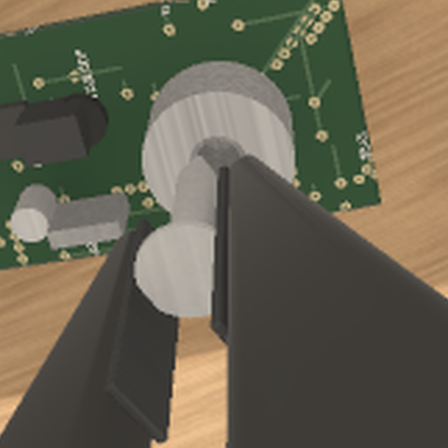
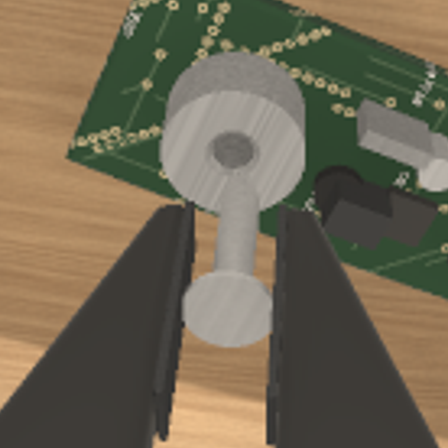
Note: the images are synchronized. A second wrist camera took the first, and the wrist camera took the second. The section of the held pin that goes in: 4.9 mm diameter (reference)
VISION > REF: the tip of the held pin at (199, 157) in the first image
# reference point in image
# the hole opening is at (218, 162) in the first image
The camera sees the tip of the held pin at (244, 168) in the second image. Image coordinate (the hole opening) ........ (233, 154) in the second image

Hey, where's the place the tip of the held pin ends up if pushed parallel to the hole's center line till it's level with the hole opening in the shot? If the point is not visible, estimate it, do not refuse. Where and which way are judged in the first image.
(199, 157)
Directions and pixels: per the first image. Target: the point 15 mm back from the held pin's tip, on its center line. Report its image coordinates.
(194, 210)
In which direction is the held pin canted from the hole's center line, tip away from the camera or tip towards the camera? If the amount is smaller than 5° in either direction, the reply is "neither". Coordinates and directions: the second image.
neither
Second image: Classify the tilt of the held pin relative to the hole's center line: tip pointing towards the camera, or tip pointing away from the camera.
Towards
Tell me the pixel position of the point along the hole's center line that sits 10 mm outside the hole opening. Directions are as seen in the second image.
(229, 196)
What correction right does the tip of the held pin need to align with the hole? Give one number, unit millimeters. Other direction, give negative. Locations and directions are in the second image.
-1.6
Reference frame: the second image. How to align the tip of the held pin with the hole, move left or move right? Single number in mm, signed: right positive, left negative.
-1.6
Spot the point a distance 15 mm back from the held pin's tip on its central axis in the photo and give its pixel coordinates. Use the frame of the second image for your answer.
(236, 236)
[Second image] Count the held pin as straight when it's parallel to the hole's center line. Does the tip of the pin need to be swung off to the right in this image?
No.
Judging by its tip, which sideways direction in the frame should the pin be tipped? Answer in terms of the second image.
Left
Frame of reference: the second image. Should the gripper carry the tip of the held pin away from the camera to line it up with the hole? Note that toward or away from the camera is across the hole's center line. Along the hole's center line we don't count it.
No
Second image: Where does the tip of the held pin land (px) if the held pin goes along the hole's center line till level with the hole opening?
(244, 167)
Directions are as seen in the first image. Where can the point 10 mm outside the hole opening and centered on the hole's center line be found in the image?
(216, 199)
